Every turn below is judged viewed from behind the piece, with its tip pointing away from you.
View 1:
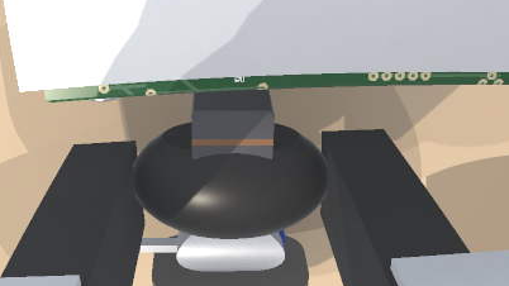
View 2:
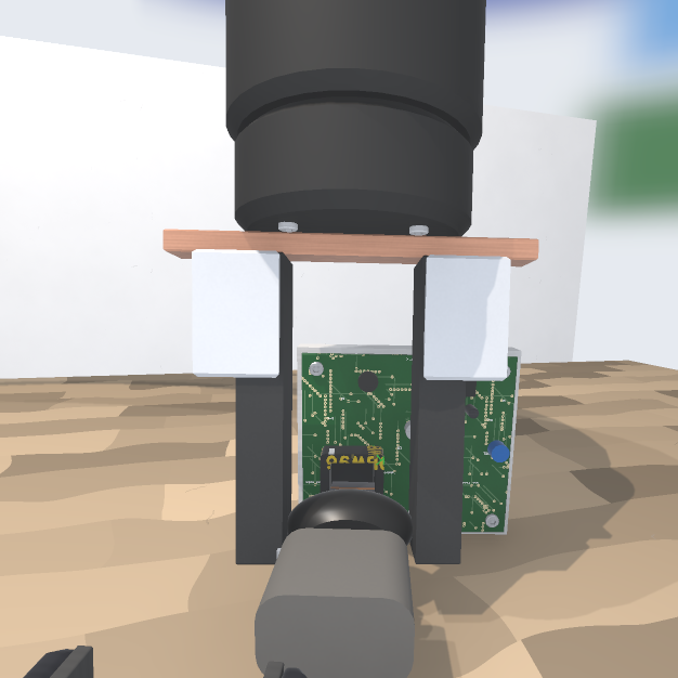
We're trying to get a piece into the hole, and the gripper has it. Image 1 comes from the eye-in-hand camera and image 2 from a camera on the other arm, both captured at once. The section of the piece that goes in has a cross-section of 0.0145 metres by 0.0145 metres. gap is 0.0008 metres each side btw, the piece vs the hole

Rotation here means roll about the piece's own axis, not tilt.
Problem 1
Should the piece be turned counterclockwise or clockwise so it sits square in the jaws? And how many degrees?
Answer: 0.0 degrees
